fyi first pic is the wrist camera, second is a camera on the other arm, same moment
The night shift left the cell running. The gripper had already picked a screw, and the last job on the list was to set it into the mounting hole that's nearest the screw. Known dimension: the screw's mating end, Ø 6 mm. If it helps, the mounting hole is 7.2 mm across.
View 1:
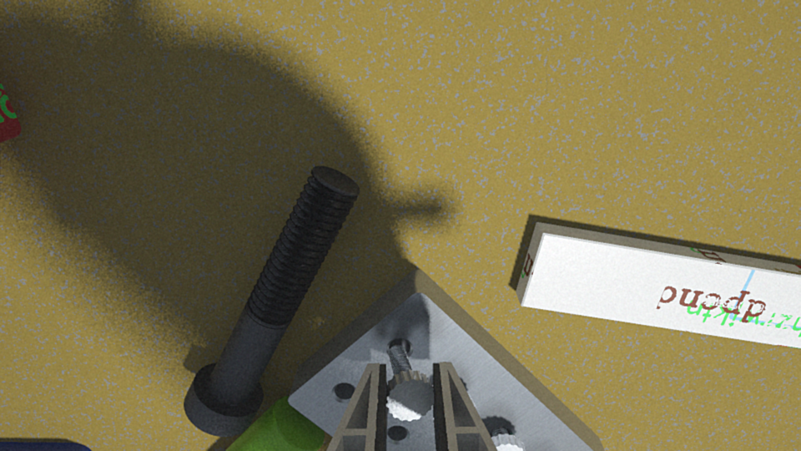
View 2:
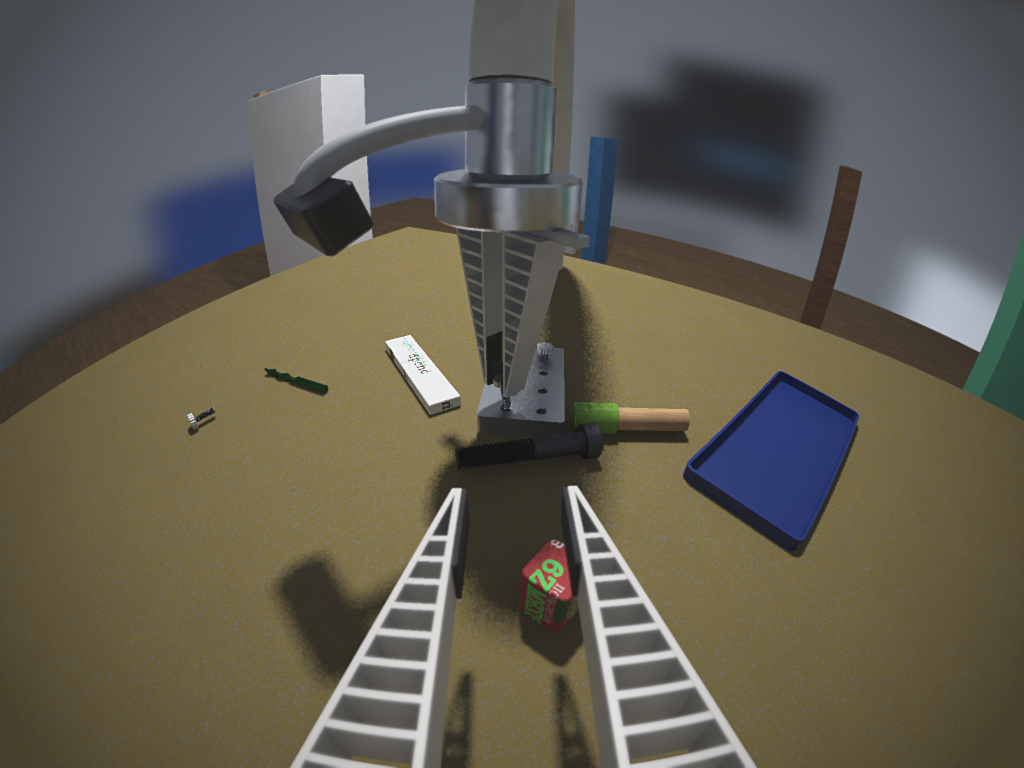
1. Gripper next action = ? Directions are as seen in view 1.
Swing the screw's tail end 9.8° to the left and 3.2° further from the camera, pivoting on its tip. Move the screw 1 mm to the right and 1 mm nearer to the camera. Then slide it straight in.
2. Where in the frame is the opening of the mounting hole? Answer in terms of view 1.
(399, 349)
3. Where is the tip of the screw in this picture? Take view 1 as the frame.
(397, 352)
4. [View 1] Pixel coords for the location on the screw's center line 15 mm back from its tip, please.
(405, 379)
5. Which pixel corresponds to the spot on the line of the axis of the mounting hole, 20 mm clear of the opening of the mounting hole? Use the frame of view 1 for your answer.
(399, 389)
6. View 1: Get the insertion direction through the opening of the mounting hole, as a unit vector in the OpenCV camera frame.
[-0.01, -0.40, 0.92]
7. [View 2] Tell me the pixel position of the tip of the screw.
(507, 407)
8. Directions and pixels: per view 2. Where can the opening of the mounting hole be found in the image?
(505, 407)
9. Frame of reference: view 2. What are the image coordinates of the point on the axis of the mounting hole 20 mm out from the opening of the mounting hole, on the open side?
(506, 385)
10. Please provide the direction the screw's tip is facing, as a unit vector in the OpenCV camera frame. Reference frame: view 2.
[0.12, 0.87, 0.48]
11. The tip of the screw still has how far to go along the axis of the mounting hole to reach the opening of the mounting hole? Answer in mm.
1 mm
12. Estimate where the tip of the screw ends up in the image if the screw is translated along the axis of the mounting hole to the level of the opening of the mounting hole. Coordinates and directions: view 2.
(507, 408)
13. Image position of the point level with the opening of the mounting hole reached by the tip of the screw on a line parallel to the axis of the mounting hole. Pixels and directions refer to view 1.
(397, 351)
